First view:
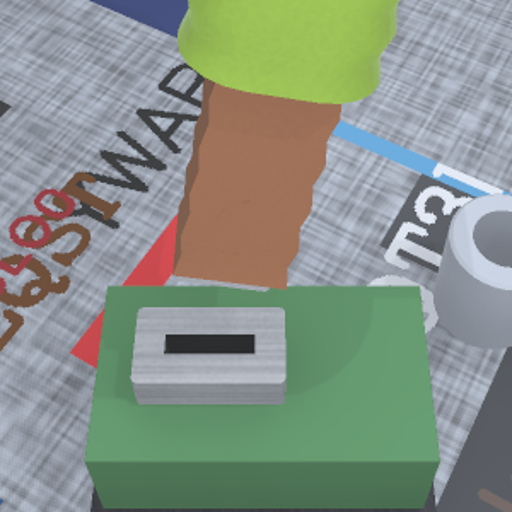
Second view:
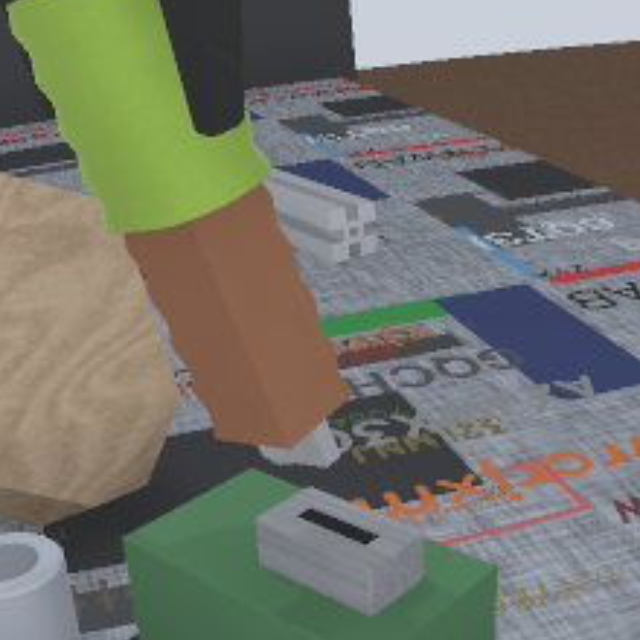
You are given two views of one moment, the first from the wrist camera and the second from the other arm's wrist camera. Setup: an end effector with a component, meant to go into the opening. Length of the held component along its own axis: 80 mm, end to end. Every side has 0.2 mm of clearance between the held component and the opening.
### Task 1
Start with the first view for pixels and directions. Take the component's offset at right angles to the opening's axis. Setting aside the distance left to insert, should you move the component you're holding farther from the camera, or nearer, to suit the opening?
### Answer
Nearer

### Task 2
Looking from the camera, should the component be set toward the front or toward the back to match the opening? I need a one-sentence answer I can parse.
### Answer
It should be set toward the front.

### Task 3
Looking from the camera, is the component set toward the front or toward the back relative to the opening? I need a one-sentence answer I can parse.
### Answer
It is set toward the back.

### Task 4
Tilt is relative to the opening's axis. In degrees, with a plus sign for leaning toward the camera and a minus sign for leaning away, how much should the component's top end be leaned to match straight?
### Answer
+11°

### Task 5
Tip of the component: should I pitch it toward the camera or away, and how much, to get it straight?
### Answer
Away, 11°

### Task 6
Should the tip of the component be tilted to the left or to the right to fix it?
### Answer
The tip should be tilted to the right.

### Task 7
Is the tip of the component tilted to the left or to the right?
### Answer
The tip is tilted to the left.

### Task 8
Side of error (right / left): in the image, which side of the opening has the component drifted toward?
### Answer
Right

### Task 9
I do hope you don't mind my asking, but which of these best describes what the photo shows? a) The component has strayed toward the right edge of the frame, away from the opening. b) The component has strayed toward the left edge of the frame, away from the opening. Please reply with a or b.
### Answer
a

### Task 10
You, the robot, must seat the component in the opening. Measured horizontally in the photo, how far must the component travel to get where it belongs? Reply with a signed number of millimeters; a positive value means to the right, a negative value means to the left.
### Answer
-3.0 mm
